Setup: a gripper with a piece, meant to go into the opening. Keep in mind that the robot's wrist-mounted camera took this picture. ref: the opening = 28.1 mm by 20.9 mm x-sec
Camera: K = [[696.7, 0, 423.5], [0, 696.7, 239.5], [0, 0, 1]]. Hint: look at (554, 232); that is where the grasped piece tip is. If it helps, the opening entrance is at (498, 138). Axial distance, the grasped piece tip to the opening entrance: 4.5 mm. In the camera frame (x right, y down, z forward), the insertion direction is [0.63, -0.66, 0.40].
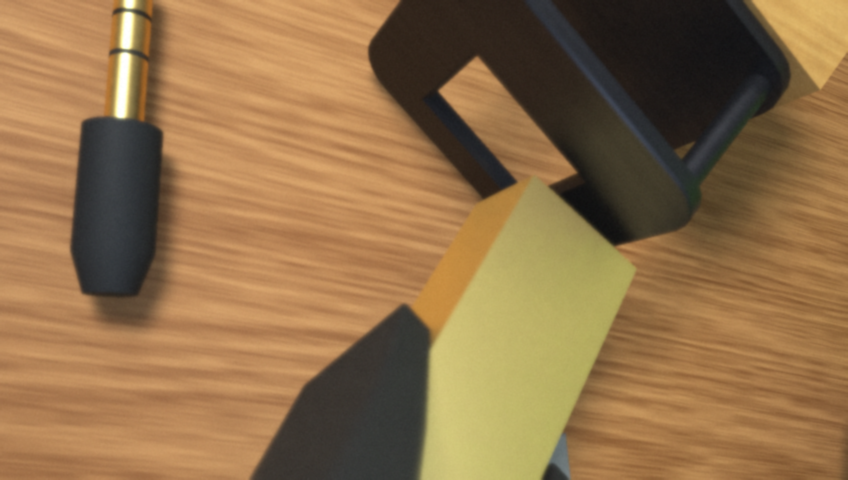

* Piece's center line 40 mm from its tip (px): (456, 414)
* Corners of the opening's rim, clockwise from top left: (427, 101), (474, 58), (578, 179), (518, 205)
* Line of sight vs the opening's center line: 57°
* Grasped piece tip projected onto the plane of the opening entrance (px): (567, 217)

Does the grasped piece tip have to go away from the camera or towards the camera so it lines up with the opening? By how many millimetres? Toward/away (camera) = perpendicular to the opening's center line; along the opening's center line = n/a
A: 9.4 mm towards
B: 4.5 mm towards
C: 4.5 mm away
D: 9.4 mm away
B

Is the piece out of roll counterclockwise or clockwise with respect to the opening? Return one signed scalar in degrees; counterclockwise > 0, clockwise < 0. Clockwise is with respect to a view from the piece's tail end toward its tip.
-1

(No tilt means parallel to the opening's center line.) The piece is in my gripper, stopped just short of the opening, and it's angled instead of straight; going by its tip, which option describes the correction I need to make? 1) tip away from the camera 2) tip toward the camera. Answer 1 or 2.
2

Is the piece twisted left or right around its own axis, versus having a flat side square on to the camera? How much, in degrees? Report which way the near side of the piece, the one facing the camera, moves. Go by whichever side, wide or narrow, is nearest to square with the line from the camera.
Right, 25°

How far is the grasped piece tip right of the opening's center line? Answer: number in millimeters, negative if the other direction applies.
19.8
